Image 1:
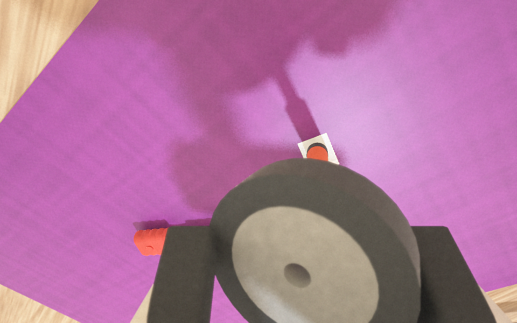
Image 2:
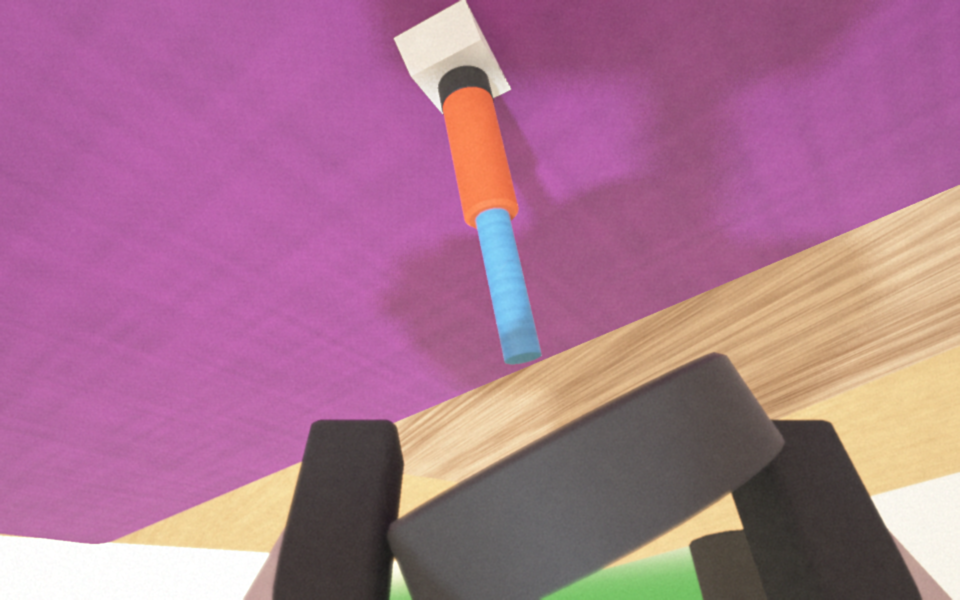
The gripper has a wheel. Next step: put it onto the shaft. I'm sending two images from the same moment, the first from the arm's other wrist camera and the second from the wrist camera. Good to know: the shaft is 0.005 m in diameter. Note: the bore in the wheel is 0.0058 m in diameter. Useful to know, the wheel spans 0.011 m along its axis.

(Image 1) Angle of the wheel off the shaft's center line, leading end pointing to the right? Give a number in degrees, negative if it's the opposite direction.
16.1
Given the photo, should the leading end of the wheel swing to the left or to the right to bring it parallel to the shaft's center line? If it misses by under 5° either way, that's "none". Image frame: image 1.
Left
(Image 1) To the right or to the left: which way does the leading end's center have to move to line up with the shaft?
Right
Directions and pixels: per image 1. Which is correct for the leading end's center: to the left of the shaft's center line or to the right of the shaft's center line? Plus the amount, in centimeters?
Left, 0.13 cm
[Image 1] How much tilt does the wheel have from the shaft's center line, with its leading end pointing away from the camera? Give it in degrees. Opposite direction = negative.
2.5
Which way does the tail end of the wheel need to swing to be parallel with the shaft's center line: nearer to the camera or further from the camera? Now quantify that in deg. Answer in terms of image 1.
Further, 2.5°
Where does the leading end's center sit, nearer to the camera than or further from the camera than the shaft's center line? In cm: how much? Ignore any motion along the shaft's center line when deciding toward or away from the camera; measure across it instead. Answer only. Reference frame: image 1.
Further, 0.24 cm
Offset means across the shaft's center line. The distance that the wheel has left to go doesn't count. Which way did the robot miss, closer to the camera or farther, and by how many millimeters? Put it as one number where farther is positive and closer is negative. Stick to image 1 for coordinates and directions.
+2.4 mm
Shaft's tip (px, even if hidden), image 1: (318, 212)
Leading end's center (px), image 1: (312, 246)
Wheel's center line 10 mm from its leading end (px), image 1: (298, 273)
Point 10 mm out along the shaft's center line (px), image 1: (318, 234)
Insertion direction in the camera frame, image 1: [0.18, -0.37, 0.91]
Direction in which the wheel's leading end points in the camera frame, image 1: [0.45, -0.31, 0.84]
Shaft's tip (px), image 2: (523, 358)
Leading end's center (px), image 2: (553, 440)
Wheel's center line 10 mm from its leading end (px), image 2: (596, 521)
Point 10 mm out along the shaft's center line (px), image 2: (539, 434)
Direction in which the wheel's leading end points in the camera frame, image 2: [-0.45, -0.84, 0.31]
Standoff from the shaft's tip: 1.13 cm
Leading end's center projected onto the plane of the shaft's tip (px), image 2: (533, 351)
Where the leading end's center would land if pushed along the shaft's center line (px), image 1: (312, 219)
